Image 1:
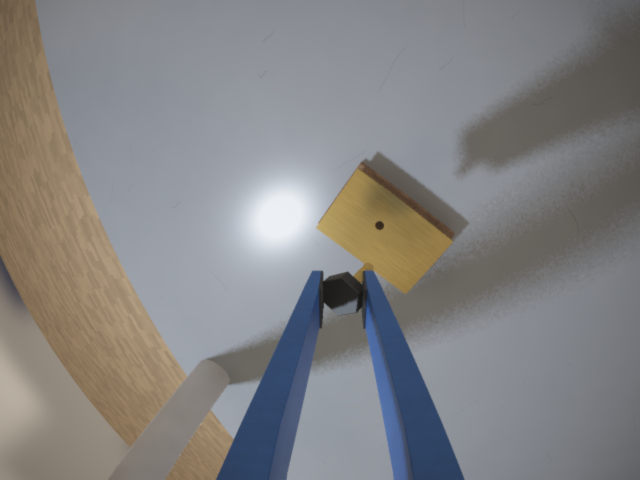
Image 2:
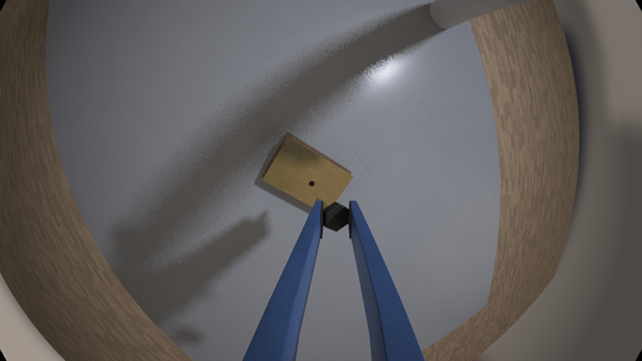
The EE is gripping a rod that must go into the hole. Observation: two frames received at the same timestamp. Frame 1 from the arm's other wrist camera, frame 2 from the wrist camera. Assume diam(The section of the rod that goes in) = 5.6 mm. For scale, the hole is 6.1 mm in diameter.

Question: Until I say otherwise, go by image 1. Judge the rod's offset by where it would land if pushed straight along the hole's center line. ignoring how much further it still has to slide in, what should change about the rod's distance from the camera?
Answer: make it closer
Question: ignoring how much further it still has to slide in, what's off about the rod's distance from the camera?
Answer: it's too far
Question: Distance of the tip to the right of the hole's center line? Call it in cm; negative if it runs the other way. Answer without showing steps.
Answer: 0.19
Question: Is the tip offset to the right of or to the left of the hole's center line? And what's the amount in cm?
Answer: right, 0.19 cm
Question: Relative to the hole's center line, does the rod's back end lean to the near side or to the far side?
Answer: far side
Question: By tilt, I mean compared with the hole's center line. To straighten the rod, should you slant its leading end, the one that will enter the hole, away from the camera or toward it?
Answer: away
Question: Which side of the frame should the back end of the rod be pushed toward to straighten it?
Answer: Right
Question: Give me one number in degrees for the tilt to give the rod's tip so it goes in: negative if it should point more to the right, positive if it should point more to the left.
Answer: +13°
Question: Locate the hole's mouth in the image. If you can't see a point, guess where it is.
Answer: [379, 225]
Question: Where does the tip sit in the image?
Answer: [368, 267]
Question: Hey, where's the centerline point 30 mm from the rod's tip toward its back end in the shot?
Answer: [343, 293]
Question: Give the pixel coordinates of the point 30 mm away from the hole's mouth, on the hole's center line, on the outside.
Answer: [374, 240]
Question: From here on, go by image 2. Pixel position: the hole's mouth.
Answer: [311, 183]
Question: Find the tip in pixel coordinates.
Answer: [318, 200]
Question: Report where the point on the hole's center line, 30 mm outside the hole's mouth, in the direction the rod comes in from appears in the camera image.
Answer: [315, 195]
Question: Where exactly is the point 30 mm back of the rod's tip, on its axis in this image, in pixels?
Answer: [335, 216]
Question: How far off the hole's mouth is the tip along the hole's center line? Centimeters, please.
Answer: 5.49 cm
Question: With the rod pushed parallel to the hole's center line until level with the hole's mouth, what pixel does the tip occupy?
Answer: [311, 178]
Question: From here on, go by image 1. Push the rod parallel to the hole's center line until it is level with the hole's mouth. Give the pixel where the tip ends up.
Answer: [379, 234]
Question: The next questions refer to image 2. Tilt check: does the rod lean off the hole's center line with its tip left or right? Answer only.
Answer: left
